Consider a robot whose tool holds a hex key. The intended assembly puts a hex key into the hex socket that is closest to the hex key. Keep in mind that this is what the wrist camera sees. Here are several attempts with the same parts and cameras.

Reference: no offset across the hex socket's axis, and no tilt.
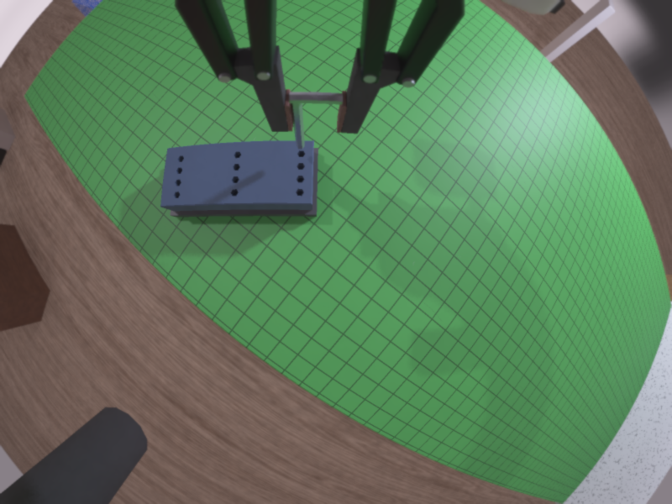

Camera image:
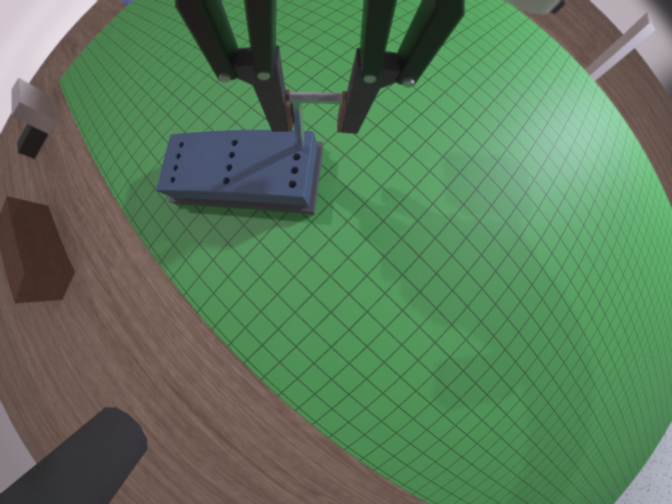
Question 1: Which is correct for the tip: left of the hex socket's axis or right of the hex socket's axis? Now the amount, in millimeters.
0.7 mm right

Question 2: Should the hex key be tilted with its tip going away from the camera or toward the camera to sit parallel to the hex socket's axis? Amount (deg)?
5° toward

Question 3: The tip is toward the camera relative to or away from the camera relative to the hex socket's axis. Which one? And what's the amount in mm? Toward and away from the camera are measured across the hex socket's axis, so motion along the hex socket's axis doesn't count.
2.1 mm toward

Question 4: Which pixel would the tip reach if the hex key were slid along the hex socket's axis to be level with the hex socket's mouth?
[300, 146]

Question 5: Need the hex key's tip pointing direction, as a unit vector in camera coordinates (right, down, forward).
[-0.05, 0.00, 1.00]

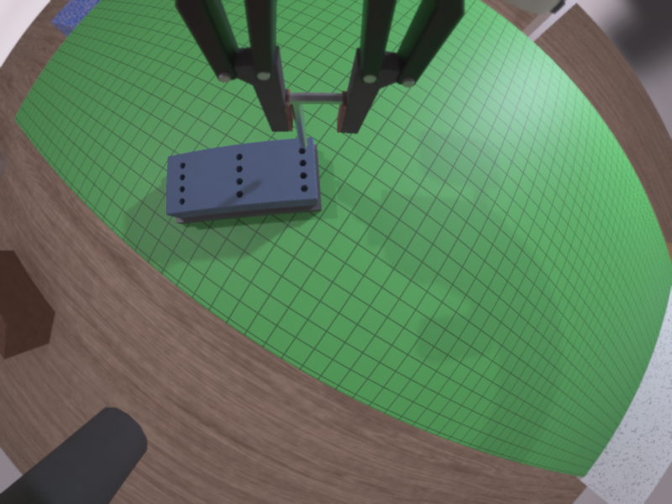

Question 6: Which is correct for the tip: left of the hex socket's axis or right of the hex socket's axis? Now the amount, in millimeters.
1.3 mm right

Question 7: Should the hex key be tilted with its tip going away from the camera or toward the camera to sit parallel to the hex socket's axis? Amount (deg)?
0°

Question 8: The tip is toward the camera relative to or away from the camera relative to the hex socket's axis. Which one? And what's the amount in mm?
3.1 mm toward

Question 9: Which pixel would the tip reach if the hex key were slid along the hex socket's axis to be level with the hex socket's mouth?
[304, 154]

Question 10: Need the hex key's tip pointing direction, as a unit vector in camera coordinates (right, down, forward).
[-0.01, -0.02, 1.00]
